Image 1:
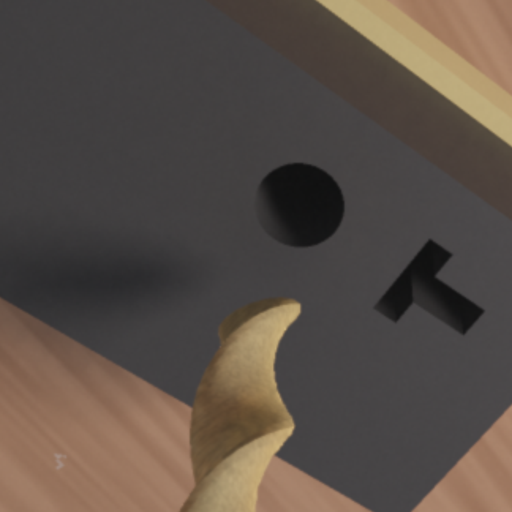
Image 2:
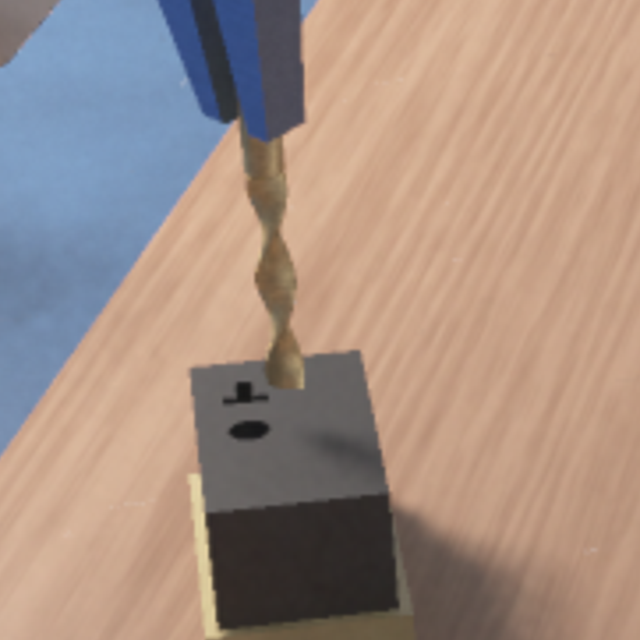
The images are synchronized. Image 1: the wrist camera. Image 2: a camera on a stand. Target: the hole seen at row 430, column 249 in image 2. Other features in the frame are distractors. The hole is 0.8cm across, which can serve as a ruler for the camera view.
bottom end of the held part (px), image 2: (285, 384)
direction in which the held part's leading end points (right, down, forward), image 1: [-0.02, -0.55, 0.84]
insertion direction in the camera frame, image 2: [0.00, 0.87, 0.49]
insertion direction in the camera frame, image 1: [-0.02, -0.55, 0.84]
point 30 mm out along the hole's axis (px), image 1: (279, 380)
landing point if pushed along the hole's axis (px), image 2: (289, 422)
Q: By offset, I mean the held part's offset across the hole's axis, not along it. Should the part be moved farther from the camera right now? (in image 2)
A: No
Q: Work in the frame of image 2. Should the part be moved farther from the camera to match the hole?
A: No
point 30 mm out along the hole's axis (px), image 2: (234, 289)
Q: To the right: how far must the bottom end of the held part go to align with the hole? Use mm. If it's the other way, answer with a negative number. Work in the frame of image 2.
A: -7.6
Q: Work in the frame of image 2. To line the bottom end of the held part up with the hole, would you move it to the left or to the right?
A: left
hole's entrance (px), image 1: (299, 206)
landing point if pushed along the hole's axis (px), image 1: (265, 277)
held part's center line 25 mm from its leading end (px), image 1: (231, 493)
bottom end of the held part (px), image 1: (259, 319)
